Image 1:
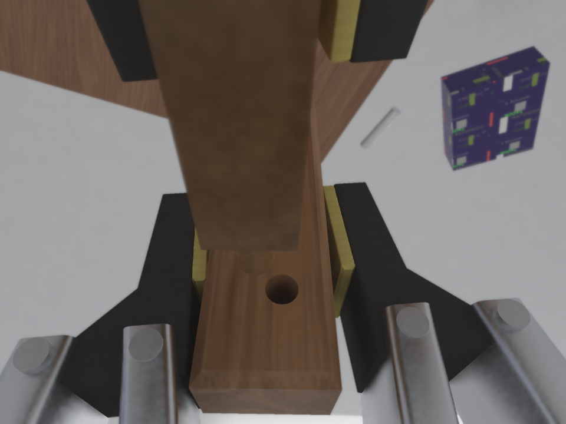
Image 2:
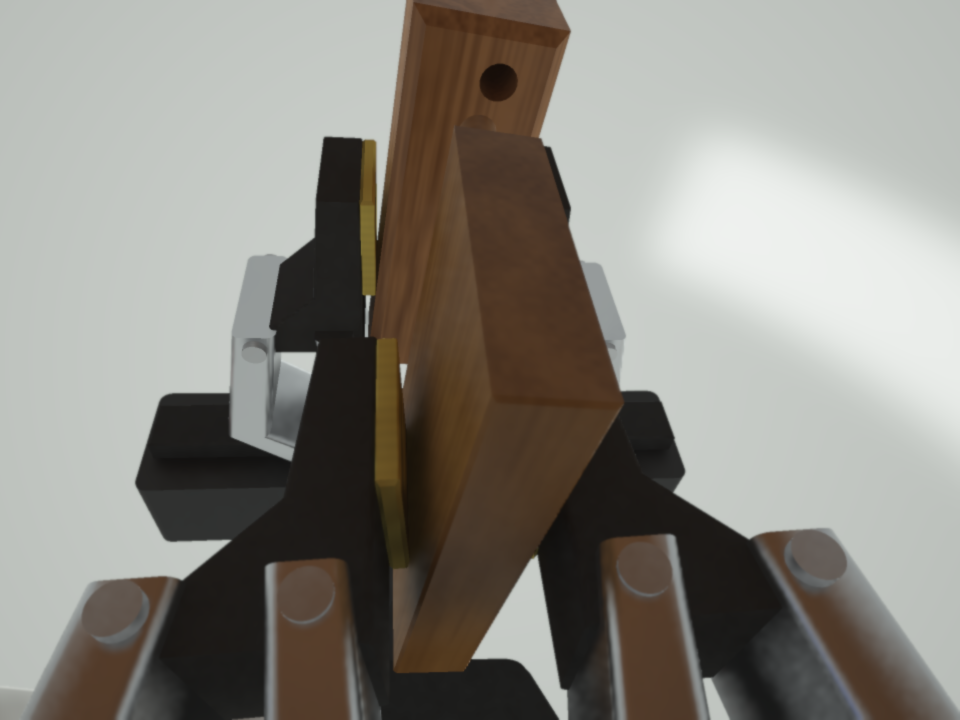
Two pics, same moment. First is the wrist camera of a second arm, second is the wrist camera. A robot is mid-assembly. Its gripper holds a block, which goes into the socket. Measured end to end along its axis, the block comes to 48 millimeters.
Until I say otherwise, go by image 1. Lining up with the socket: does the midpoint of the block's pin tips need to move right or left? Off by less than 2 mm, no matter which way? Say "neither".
Right
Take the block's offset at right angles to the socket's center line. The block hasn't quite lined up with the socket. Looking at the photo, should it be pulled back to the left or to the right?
It should be pulled back to the right.
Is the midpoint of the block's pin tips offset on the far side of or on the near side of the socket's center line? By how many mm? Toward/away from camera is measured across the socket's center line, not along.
1.8 mm to the near side
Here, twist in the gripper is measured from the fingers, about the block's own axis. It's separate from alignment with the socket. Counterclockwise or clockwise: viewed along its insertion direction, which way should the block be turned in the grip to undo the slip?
It should be turned counterclockwise in the grip.
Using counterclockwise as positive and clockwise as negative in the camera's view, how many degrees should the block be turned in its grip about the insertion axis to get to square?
+11°
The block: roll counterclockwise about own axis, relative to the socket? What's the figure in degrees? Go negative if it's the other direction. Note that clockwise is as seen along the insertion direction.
0
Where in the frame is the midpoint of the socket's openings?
(282, 184)
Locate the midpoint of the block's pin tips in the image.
(262, 149)
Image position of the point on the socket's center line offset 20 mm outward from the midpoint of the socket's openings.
(284, 94)
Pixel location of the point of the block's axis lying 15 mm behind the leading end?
(260, 66)
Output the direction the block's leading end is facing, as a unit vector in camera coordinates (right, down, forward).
[-0.01, 0.65, 0.76]
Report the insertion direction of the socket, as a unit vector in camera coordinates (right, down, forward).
[-0.01, 0.65, 0.76]
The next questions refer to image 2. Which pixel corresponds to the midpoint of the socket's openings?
(465, 221)
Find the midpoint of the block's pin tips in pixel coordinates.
(445, 270)
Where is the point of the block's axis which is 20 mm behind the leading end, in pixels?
(454, 370)
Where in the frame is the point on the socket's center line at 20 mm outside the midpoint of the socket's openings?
(477, 307)
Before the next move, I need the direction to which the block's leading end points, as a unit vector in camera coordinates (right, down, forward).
[-0.08, -0.74, 0.67]
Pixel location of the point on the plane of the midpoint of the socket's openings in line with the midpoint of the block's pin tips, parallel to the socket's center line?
(441, 227)
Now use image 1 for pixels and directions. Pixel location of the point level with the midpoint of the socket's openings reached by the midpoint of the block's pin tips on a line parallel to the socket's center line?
(263, 191)
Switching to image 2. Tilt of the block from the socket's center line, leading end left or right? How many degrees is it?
0 degrees
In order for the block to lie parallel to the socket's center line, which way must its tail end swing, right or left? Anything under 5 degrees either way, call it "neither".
neither
